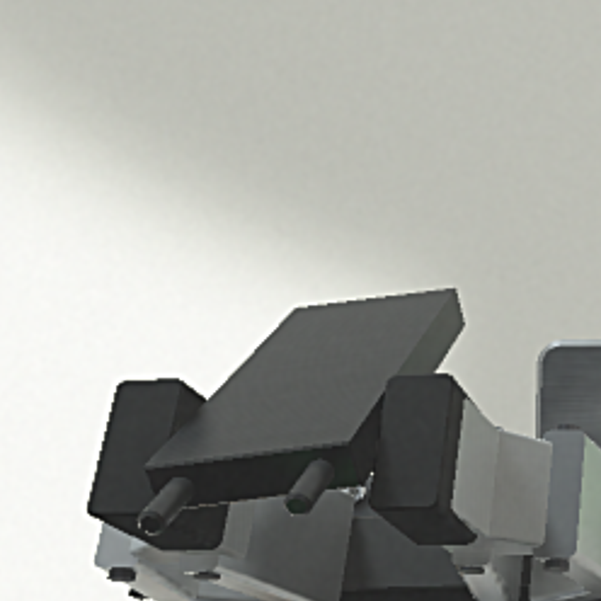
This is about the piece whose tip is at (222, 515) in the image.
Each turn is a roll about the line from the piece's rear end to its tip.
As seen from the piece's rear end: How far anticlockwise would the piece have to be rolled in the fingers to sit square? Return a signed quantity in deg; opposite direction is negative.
6.6
